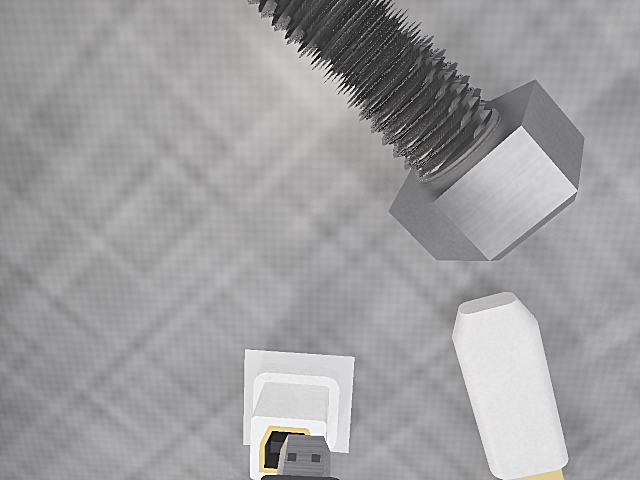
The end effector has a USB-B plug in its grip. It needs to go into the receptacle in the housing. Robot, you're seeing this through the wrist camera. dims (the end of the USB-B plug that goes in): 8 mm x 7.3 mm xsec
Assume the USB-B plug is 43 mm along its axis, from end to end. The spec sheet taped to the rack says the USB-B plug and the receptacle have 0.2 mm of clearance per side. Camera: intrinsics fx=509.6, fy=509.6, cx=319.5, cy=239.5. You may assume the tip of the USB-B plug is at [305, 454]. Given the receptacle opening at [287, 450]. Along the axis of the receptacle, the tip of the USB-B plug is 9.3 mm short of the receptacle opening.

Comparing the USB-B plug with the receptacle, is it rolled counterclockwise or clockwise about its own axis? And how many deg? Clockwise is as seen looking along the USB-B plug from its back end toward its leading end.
Counterclockwise, 1°

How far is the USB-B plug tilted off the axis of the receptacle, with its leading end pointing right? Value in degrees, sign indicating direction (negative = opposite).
-2

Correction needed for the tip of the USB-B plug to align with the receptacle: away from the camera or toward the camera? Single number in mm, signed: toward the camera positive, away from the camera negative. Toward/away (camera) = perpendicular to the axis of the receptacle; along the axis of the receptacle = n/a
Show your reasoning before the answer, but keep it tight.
Leading end at [305, 454], receptacle at [287, 450]
Gap along the axis ≈ 9.3 mm
Pushed straight in, it lands at [310, 422]
Its miss has a component of 32.3 px toward the camera
Scale that way ≈ 5.01 px/mm
Offset = 32.3 / 5.01 = 6.4 mm
So: -6.4

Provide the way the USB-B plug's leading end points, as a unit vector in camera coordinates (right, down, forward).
[0.03, -0.24, 0.97]

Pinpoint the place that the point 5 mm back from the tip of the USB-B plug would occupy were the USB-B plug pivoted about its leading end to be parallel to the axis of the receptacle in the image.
[302, 474]

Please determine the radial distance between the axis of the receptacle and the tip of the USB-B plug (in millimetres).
7.2 mm
